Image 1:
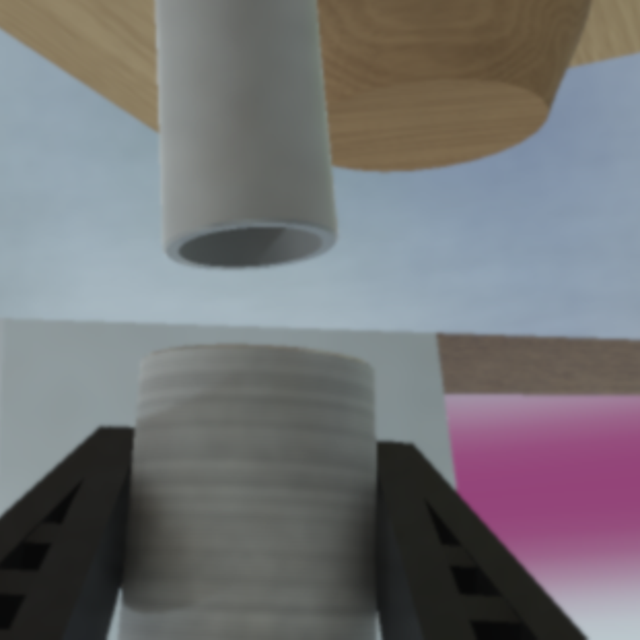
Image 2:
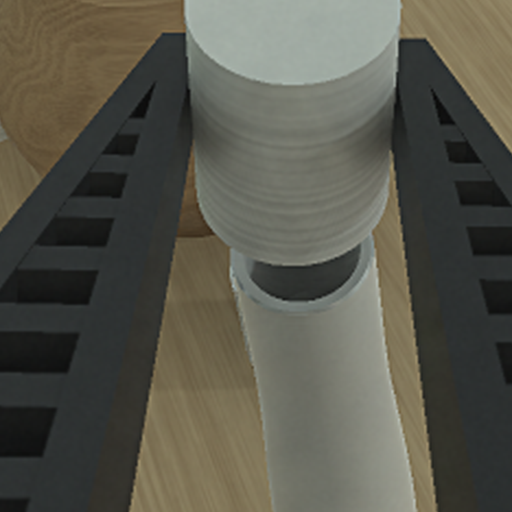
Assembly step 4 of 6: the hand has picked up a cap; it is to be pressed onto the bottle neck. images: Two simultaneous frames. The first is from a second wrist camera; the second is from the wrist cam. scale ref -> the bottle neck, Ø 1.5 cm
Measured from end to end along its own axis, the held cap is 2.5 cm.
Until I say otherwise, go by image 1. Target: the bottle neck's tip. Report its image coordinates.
(250, 248)
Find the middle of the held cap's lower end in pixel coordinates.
(258, 365)
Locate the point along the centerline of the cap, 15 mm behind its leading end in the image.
(250, 570)
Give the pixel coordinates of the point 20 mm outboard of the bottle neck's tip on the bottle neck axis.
(266, 505)
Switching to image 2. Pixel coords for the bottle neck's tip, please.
(301, 248)
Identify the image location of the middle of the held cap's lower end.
(292, 183)
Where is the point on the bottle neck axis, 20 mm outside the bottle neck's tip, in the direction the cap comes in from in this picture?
(281, 123)
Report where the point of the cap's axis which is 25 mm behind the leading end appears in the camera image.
(292, 5)
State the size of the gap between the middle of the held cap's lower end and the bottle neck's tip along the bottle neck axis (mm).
9 mm
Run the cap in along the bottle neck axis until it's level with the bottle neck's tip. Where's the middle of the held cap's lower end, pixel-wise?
(301, 240)
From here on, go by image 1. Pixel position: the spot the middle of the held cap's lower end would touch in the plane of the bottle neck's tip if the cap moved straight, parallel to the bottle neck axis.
(251, 251)
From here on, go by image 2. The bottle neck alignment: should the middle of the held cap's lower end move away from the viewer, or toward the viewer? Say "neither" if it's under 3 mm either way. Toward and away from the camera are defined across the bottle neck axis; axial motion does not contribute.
neither
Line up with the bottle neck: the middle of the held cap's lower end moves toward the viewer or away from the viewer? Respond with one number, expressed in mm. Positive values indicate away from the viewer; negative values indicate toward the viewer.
-1
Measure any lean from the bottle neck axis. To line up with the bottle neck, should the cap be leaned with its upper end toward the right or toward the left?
Its upper end should be leaned toward the left.
